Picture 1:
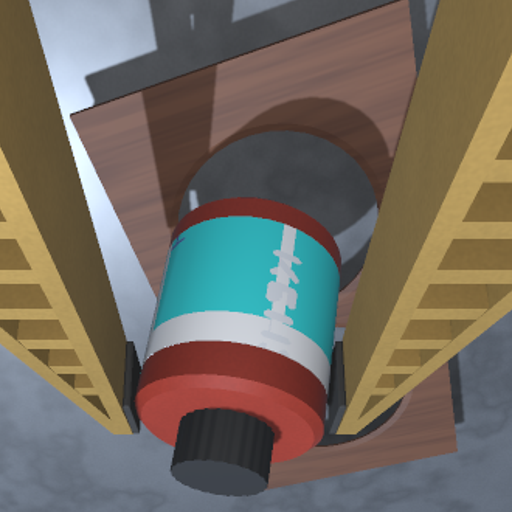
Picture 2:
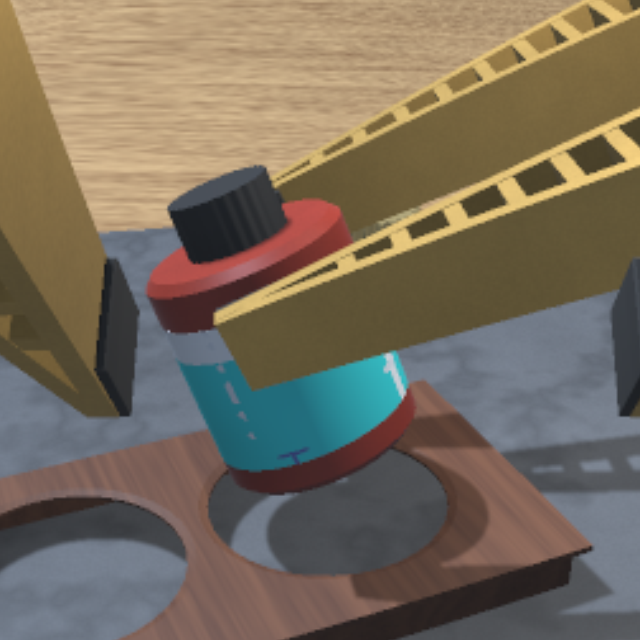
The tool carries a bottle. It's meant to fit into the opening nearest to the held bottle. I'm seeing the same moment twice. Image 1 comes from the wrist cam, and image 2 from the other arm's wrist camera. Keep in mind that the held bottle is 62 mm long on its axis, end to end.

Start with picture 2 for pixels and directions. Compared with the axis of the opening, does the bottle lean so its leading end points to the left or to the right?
right
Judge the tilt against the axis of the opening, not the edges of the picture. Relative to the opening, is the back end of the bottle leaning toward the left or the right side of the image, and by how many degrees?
Toward the left side, 20.3 degrees
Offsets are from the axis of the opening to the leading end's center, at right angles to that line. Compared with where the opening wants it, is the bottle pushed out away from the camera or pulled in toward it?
Pushed out
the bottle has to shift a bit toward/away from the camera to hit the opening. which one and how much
toward, 6.0 mm
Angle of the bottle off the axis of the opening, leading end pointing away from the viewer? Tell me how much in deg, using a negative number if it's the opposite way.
-7.1
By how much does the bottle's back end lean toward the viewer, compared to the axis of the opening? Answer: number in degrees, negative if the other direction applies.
-7.1
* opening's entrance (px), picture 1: x=277, y=234
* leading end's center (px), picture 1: x=256, y=254
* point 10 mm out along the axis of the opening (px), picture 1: x=279, y=254
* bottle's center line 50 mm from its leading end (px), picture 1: x=226, y=431
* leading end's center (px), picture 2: x=325, y=444
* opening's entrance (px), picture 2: x=327, y=497
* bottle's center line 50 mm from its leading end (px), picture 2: x=237, y=238
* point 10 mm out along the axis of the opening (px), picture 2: x=326, y=459
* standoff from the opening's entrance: 10.3 mm
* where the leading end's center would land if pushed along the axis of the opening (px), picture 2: x=326, y=482
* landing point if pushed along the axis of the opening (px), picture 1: x=255, y=233
